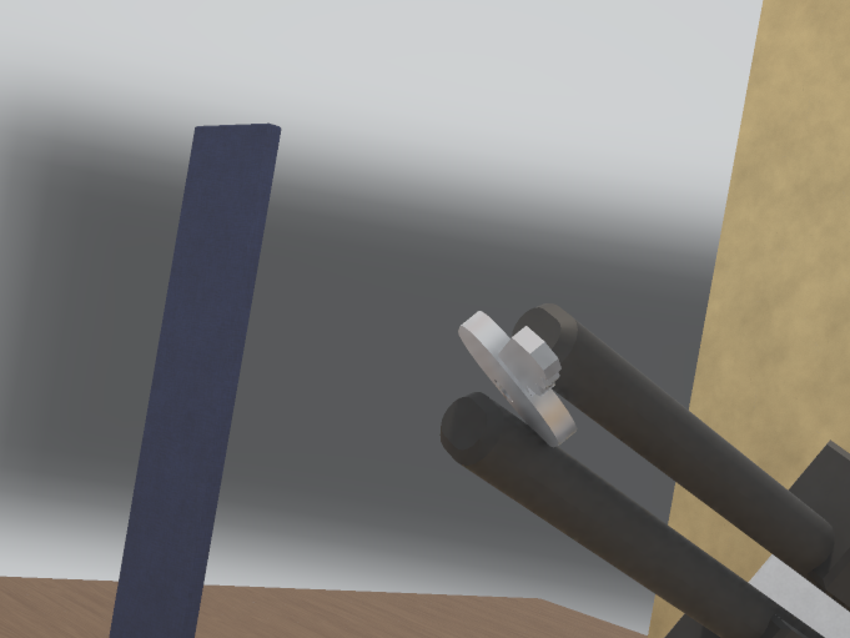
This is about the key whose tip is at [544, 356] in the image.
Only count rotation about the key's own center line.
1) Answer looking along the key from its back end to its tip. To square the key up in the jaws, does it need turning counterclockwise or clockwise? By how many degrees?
clockwise, 12 deg
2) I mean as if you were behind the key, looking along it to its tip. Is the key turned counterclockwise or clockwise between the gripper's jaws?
counterclockwise
